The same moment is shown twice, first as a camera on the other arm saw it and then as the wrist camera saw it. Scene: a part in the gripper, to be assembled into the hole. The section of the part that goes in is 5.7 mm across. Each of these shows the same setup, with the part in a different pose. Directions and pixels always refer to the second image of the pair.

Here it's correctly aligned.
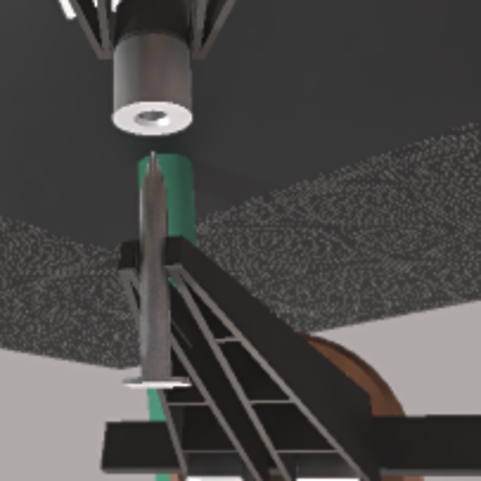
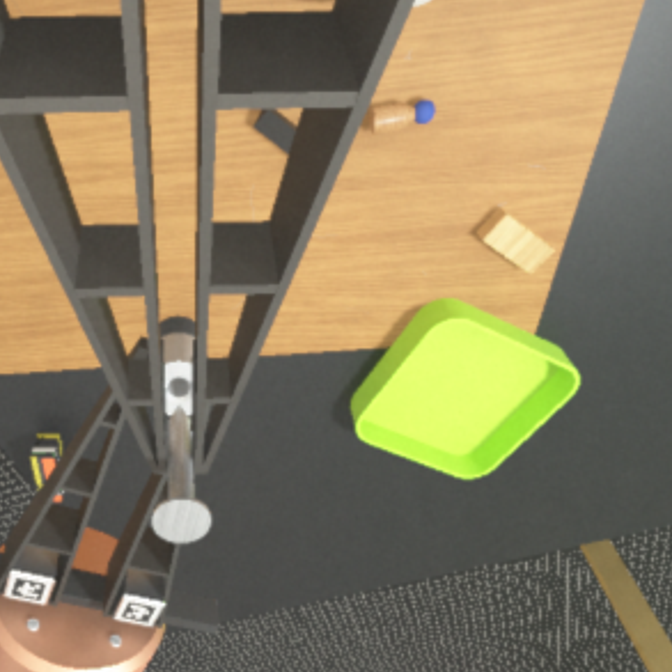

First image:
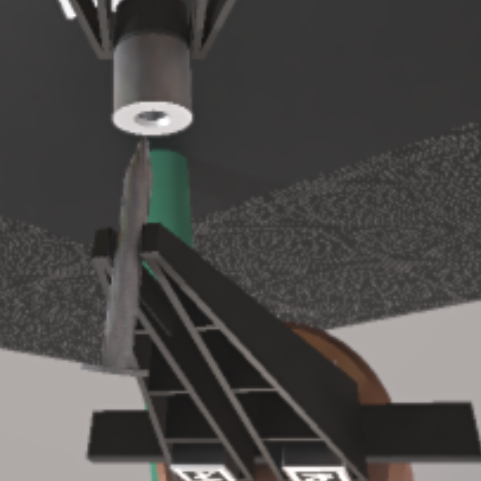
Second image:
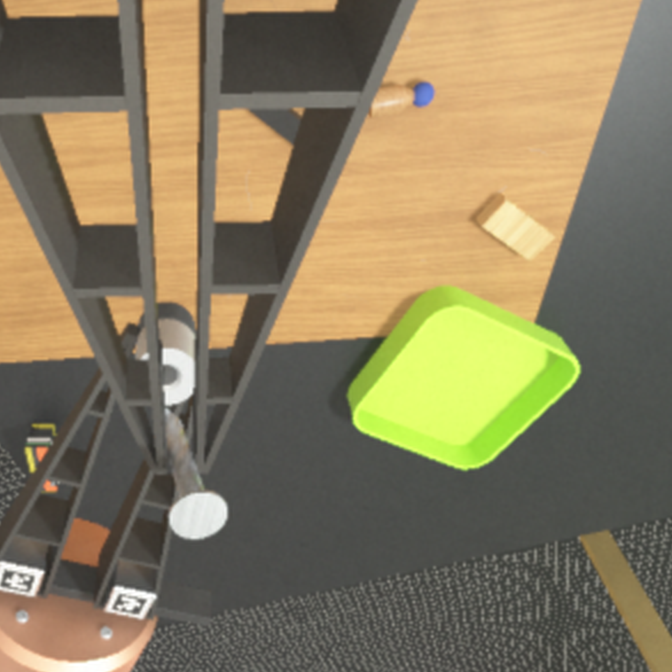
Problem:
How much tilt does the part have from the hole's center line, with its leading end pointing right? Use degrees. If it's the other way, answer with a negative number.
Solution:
-9.1

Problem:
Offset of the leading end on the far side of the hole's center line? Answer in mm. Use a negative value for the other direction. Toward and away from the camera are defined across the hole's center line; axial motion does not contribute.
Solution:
6

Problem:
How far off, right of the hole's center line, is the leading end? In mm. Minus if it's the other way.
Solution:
0

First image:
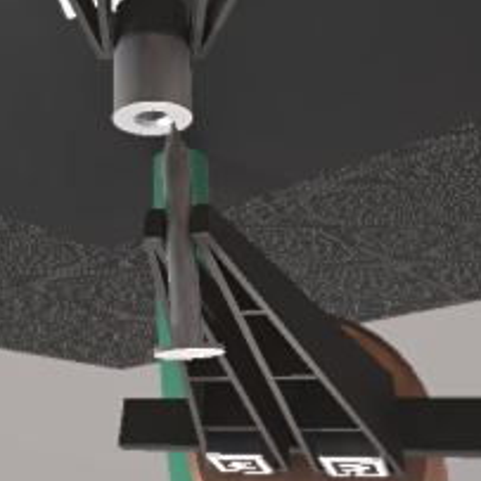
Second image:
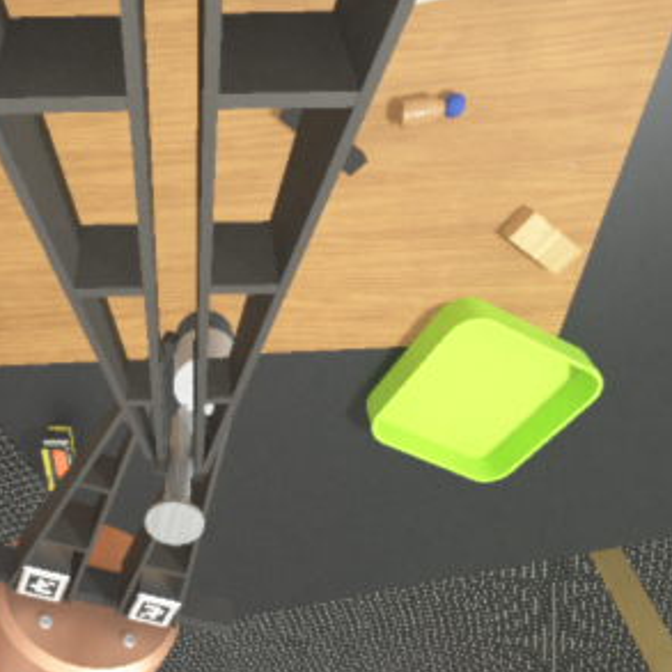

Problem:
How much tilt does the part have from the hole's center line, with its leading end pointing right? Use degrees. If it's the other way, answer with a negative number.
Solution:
2.5

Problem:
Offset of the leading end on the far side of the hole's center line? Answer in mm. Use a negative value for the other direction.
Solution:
3

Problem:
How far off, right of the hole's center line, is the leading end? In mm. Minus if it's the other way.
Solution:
-6

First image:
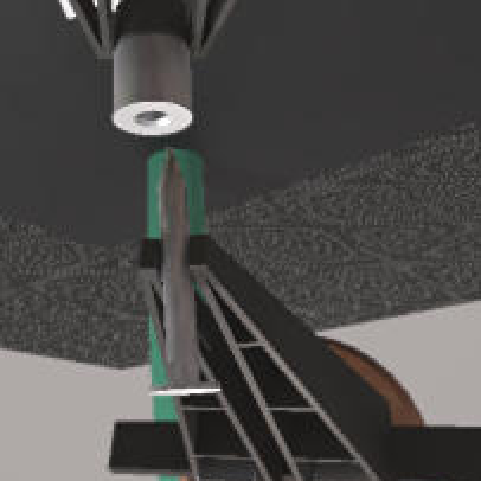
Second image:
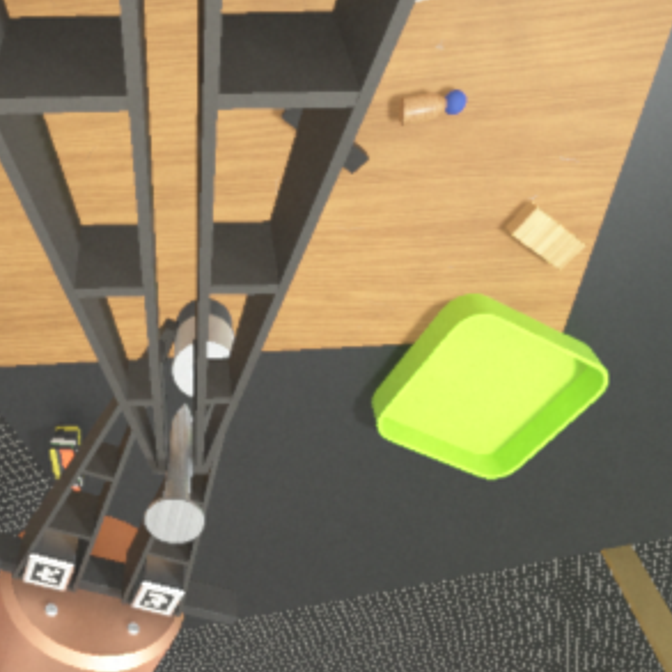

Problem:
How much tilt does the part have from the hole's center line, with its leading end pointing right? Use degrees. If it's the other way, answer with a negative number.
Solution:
2.0

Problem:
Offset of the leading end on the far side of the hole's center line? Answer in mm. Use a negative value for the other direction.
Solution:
5

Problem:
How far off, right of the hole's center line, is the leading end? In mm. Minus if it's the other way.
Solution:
-5
